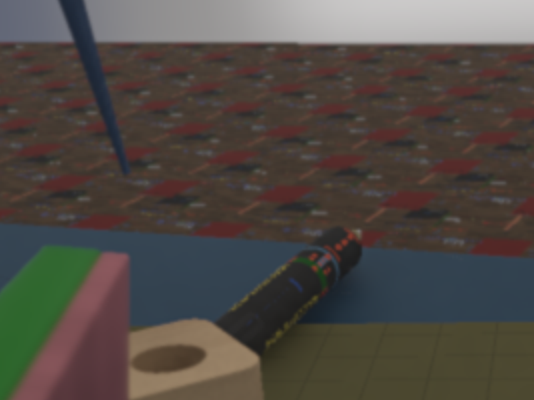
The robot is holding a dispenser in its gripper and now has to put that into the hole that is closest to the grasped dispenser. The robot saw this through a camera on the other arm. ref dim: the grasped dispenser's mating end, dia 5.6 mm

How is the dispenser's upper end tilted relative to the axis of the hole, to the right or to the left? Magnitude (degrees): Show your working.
Bottom at (127, 173)
20 mm back along its center line: (84, 40)
If it were straight, that would be at (108, 36)
The difference has a component of 24.7 px to the left
At about 7.22 px/mm, that's 24.7 / 7.22 = 3.4 mm
Its upper end leans asin(3.4 / 20) = 10° that way, so its bottom points to the right
=> 10° left

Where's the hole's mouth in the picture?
(168, 358)

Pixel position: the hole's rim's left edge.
(130, 363)

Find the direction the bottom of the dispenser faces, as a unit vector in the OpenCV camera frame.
[0.23, 0.90, 0.37]

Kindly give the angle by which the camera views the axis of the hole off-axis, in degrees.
69

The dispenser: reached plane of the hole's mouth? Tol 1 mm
no

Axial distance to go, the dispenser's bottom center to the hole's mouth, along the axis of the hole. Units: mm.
29.2 mm

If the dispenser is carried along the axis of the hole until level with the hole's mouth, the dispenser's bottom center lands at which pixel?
(151, 357)
